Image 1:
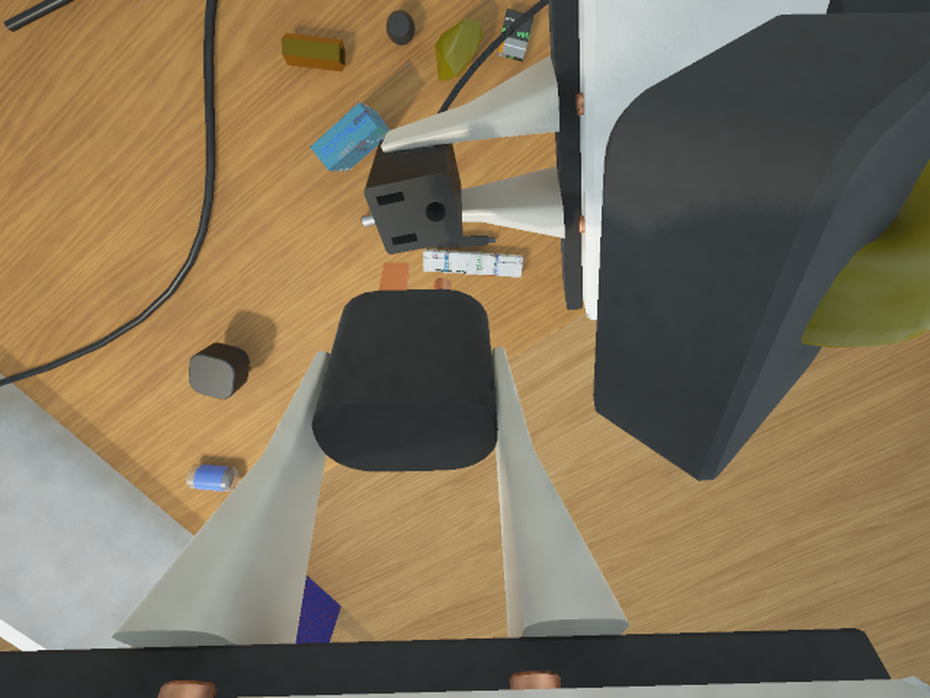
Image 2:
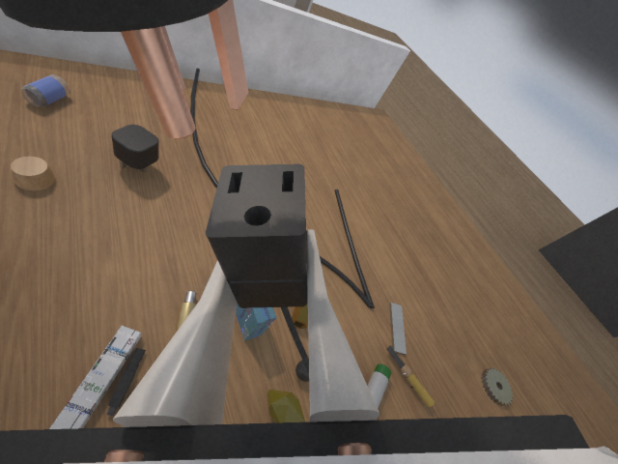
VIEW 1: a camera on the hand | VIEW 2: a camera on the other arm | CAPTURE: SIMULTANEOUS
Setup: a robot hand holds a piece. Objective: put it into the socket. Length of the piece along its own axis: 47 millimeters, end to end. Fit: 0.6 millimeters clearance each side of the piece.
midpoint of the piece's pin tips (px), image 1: (420,284)
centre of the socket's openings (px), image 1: (415,216)
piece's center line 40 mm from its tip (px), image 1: (409,409)
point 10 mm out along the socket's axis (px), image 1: (413,235)
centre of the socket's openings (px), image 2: (259,196)
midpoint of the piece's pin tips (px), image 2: (196,113)
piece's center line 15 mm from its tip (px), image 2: (161,9)
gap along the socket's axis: 20.4 mm
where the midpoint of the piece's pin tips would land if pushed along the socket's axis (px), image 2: (223,197)
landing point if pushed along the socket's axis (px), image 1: (423,241)
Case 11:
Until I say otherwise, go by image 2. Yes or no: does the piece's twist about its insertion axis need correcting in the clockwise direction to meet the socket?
No
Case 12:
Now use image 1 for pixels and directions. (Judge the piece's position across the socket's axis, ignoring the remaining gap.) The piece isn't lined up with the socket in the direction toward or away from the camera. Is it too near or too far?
Too far
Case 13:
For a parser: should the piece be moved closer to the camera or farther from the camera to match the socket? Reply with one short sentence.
It should be moved closer to the camera.
